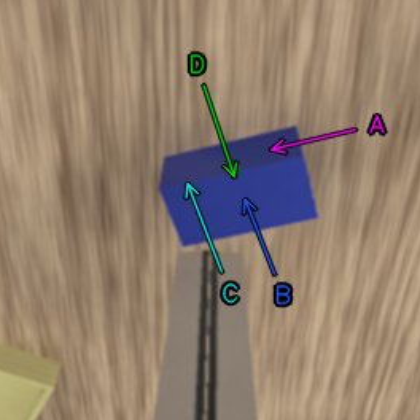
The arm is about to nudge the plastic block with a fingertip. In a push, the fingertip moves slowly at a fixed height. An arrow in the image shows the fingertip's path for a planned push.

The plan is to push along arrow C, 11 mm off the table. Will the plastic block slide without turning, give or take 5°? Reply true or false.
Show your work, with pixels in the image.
The push goes from (221, 272) to (187, 183).
In the image, it goes mostly up.
The center of mass is at (239, 186).
The push's line passes left of the center of mass.
Pushing up, left of the center of mass, turns it clockwise.
Answer: false
